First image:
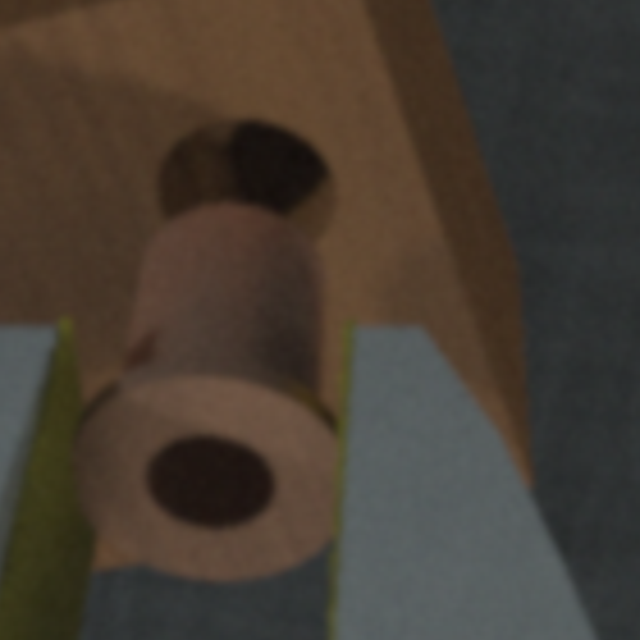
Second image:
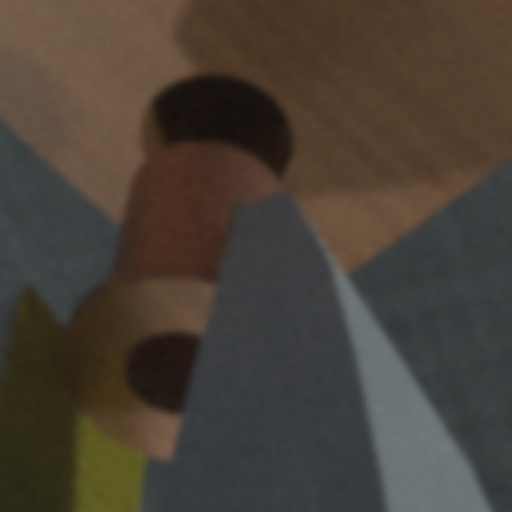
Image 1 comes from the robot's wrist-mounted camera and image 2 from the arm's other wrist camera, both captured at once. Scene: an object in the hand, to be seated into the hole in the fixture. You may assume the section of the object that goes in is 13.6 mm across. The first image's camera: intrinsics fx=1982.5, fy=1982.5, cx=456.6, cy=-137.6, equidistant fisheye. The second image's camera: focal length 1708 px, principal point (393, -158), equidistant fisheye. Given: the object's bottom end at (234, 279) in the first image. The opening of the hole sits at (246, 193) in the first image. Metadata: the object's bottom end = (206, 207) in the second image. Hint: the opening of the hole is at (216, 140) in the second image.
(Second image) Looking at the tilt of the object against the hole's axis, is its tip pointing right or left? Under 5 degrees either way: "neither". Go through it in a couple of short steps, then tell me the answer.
Tip at (206, 207)
20 mm back along its center line: (182, 358)
If it were straight, that would be at (183, 357)
The difference has a component of 0.2 px left
At about 13.23 px/mm, that's 0.2 / 13.23 = 0.0 mm
Its tail end leans asin(0.0 / 20) = 0° that way
Answer: neither

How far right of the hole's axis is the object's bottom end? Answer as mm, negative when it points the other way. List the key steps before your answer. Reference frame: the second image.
Tip at (206, 207), hole at (216, 140)
Gap along the axis ≈ 10.8 mm
Pushed straight in, it lands at (216, 139)
Its miss has a component of 0.3 px right
Scale that way ≈ 11.02 px/mm
Offset = 0.3 / 11.02 = 0.0 mm
Answer: 0.0

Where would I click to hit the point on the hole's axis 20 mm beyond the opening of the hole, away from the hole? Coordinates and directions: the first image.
(225, 358)

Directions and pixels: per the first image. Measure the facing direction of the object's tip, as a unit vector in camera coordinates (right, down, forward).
[-0.02, -0.43, 0.90]

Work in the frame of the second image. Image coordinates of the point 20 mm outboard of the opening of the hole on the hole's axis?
(195, 273)

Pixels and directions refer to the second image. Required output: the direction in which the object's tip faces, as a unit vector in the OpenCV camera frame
[0.00, -0.39, 0.92]

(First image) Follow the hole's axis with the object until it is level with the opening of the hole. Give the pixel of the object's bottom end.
(245, 195)
